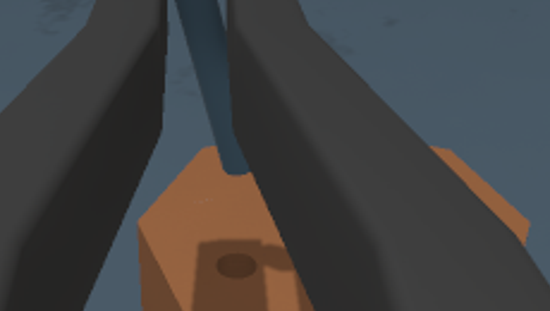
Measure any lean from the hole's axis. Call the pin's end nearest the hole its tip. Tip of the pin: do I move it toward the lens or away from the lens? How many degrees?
Toward the lens, 5°

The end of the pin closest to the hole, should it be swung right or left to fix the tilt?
It should be swung left.

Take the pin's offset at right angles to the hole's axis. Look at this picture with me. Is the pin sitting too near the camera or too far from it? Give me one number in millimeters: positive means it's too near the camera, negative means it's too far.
-1.8 mm

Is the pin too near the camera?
No
